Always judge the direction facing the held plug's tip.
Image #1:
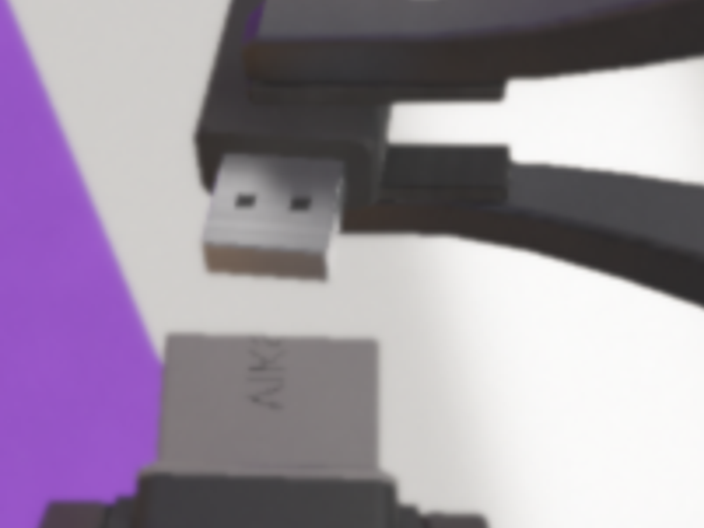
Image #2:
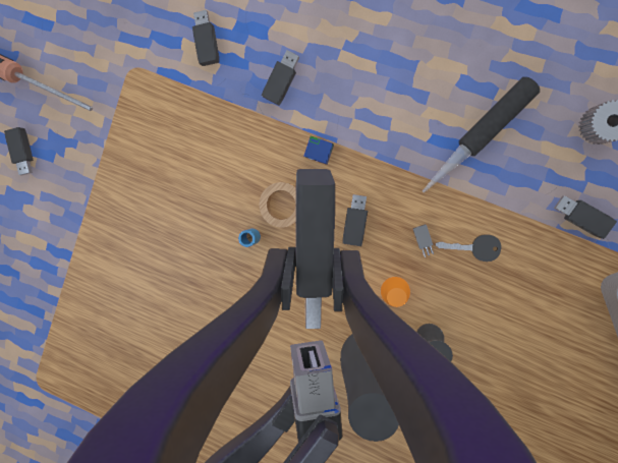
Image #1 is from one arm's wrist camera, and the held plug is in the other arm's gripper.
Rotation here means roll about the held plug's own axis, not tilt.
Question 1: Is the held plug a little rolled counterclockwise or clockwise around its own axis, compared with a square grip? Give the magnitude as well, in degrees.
4.1 deg clockwise
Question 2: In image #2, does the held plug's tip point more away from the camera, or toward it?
Away
